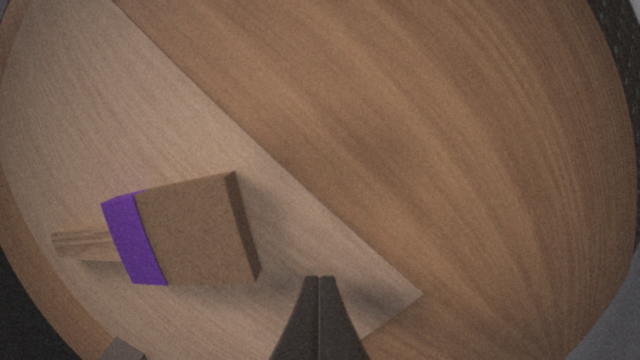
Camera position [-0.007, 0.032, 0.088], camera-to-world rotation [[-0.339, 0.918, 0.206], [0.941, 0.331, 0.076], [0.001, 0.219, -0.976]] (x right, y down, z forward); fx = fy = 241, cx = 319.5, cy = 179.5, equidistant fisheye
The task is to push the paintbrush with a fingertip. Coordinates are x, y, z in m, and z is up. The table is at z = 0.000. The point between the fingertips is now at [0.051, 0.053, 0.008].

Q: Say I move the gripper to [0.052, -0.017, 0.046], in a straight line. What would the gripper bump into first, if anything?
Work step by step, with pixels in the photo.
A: Path of the gripper's tip: [319, 285] to [103, 272]
Height above the table: 0.008 m to 0.046 m
Nothing is in the way.
Answer: Nothing
